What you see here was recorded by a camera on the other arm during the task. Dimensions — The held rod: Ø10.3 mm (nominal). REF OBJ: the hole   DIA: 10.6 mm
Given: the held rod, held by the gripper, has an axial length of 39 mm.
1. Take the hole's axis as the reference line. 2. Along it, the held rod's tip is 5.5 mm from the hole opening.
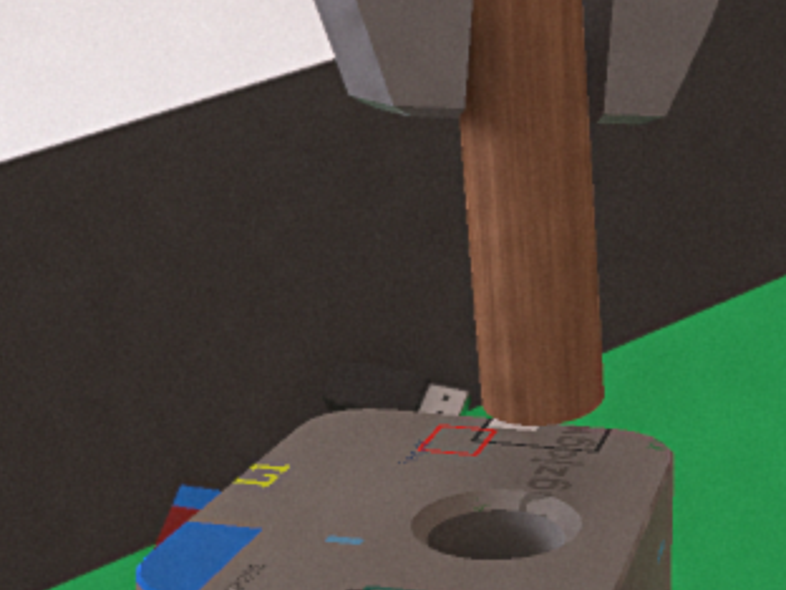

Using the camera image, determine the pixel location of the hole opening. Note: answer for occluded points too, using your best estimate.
(496, 522)

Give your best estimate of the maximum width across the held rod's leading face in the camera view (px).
122

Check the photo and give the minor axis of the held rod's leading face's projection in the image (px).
53

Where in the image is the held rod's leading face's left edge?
(482, 402)

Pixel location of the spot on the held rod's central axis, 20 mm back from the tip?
(528, 171)

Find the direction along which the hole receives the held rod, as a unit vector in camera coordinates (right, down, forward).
[-0.02, 0.99, 0.15]

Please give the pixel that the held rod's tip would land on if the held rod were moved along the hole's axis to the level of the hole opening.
(542, 460)

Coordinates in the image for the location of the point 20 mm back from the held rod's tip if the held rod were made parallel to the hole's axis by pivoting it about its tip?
(546, 165)

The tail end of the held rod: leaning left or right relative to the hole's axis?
left

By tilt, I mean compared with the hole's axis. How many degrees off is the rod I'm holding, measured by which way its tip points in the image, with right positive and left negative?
4°

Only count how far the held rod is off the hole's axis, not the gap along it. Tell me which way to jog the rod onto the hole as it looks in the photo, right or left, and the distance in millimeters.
Left, 3.6 millimeters

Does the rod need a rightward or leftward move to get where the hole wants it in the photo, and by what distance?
Leftward, 3.6 mm

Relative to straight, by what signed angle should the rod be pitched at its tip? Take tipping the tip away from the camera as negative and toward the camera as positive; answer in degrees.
+6°

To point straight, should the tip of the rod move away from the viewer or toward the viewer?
toward

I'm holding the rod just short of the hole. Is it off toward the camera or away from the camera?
It's off away from the camera.

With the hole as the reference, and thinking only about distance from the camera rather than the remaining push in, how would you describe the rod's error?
Further from the camera than the target
